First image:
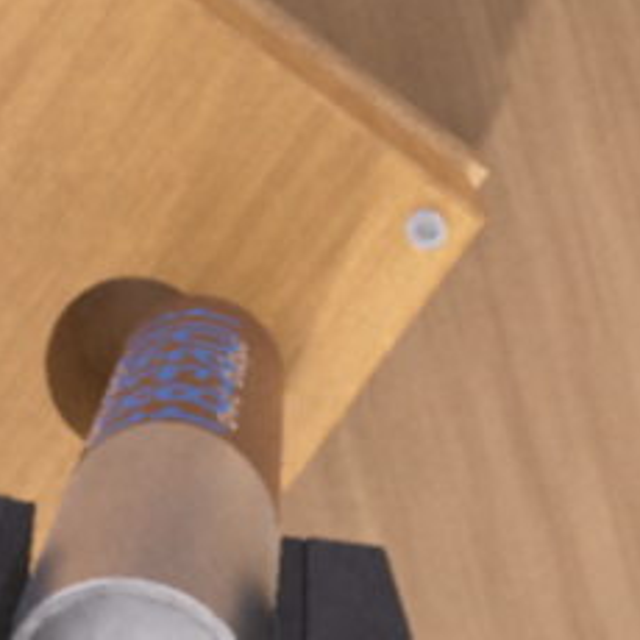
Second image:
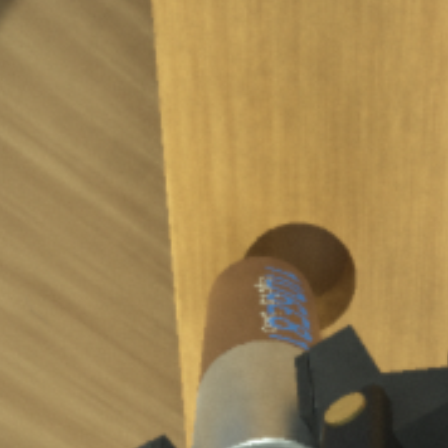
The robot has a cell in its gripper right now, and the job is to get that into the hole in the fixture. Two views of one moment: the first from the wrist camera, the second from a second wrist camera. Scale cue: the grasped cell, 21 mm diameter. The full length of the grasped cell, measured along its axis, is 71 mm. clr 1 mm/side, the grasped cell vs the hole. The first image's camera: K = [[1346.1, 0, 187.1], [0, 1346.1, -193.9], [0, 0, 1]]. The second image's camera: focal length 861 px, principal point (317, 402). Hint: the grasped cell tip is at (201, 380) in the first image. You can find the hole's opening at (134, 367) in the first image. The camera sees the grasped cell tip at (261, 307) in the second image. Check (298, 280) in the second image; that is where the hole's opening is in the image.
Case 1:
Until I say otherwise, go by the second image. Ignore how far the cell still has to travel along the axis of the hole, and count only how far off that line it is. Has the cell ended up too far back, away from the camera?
Yes
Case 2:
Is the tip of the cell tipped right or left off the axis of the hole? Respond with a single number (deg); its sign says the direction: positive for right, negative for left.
-1
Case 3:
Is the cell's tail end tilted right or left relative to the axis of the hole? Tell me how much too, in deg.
right, 1°
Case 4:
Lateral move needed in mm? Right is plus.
7.4 mm
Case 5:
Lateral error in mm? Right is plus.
-7.4 mm
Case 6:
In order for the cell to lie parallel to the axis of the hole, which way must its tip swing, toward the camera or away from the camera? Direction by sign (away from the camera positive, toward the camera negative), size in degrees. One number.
2
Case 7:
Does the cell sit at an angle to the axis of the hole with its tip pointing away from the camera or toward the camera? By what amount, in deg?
toward, 2°
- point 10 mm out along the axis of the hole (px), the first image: (123, 400)
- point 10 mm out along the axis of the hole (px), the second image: (299, 297)
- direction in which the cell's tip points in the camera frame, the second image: [-0.07, -0.46, 0.88]
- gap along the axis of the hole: 1.8 mm
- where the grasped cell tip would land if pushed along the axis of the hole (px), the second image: (261, 304)
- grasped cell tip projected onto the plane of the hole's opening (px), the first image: (202, 374)
